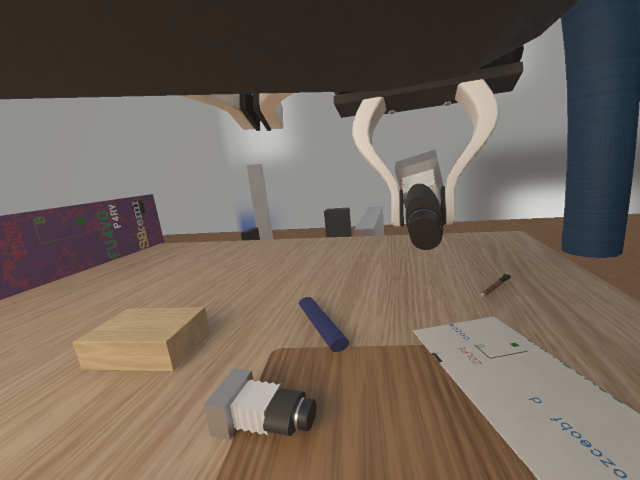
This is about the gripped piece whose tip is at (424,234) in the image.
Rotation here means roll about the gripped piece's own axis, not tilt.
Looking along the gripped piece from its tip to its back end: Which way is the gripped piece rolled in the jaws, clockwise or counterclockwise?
Counterclockwise
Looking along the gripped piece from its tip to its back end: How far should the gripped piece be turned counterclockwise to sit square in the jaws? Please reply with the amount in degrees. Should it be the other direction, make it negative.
-13
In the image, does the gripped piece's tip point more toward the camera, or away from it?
Toward
